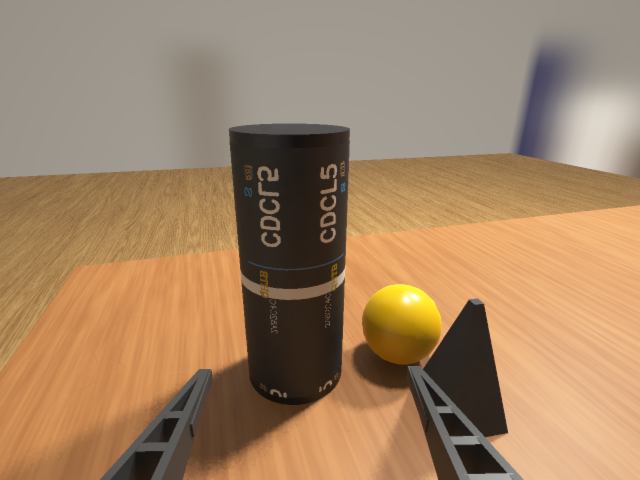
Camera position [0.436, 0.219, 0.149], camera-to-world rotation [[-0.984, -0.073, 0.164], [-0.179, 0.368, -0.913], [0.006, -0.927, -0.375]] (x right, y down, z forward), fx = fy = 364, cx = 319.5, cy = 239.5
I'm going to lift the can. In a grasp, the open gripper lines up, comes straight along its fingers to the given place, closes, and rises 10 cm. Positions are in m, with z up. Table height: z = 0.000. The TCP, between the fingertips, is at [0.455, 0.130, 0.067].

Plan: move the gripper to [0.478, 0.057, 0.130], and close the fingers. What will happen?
It's held firmly, and lifts cleanly.

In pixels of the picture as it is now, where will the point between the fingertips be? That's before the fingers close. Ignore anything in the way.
[291, 137]
